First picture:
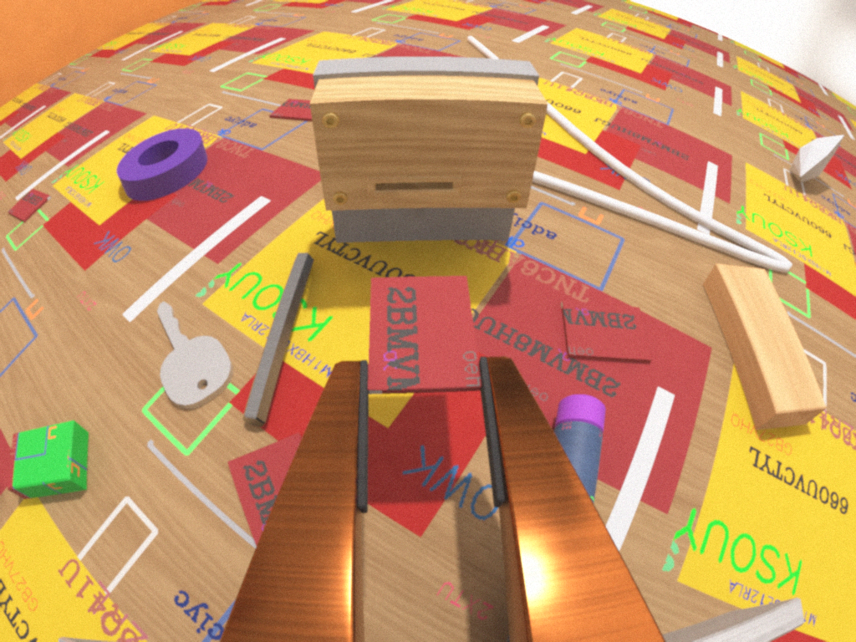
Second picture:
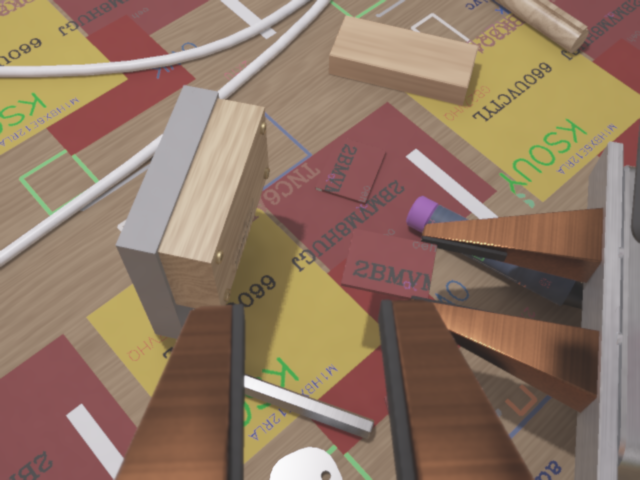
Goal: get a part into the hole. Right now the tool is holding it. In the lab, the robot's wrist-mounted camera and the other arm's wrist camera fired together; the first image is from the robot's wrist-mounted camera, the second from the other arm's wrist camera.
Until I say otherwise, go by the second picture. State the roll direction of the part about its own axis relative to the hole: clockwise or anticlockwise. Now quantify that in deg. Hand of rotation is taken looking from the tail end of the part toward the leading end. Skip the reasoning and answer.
0°
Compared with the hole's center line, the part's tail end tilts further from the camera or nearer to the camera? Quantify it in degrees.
0°
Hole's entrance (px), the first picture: [414, 187]
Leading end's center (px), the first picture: [419, 278]
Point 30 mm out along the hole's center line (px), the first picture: [417, 253]
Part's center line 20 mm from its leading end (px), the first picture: [422, 344]
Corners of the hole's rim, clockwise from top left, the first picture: [374, 184], [453, 183], [453, 190], [375, 191]
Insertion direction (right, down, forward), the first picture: [-0.05, -0.80, 0.60]
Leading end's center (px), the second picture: [347, 256]
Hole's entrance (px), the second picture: [245, 235]
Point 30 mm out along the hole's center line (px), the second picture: [322, 251]
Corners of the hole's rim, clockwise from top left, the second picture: [253, 206], [254, 210], [236, 265], [235, 261]
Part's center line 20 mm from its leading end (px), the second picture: [400, 267]
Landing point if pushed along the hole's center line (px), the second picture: [245, 235]
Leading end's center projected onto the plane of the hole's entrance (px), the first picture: [414, 186]
